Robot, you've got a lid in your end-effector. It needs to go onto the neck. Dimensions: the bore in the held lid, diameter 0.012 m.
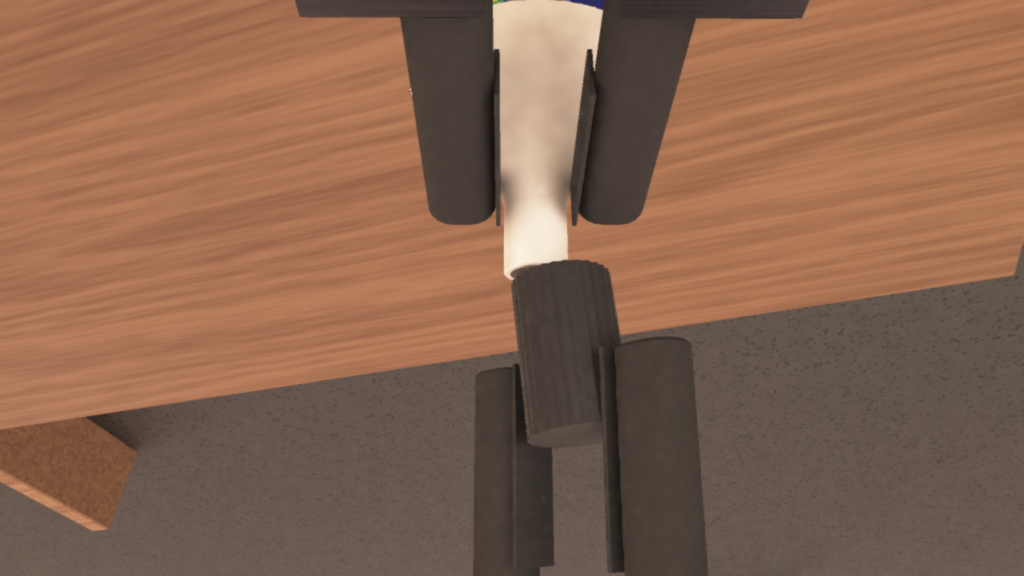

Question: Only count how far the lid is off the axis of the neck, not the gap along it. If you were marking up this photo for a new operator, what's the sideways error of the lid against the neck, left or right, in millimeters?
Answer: Right, 4.3 mm

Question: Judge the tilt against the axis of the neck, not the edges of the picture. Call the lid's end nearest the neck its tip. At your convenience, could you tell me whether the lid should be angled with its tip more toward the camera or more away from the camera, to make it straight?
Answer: Toward

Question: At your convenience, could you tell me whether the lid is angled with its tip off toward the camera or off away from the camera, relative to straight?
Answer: Away

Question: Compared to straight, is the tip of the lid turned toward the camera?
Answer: No

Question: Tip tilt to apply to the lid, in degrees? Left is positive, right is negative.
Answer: -6°
